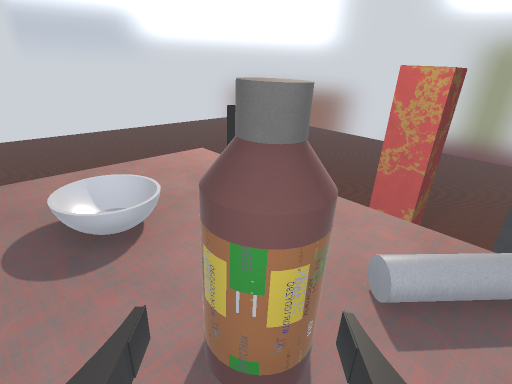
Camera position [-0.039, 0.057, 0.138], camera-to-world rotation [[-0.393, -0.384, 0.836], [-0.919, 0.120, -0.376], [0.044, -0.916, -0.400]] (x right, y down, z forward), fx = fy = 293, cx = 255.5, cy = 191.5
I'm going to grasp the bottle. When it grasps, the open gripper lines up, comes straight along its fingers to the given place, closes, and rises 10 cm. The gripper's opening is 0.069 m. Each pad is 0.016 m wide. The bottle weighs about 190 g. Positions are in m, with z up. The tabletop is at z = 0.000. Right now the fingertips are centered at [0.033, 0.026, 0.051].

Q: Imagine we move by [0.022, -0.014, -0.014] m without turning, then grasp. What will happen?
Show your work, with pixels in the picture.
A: Open fingertips: [179, 300] and [328, 304]
Their height above the table: 0.037 m
Way in: clear.
The fingers overlap it by 0.019 m from their tips.
Width at the pads: 0.052 m
Once gripped, the pads press on it about 20° from head-on.
Weight: about 190 g
Center of mass: [263, 258]
The pads can hold that.
Answer: It's held firmly, and lifts cleanly.

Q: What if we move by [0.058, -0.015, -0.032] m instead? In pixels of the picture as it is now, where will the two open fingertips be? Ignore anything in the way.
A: [171, 280] and [288, 283]

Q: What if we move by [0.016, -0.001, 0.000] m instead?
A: [147, 291] and [316, 296]

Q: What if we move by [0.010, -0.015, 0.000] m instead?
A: [186, 292] and [353, 297]

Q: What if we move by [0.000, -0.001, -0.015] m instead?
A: [154, 350] and [334, 355]
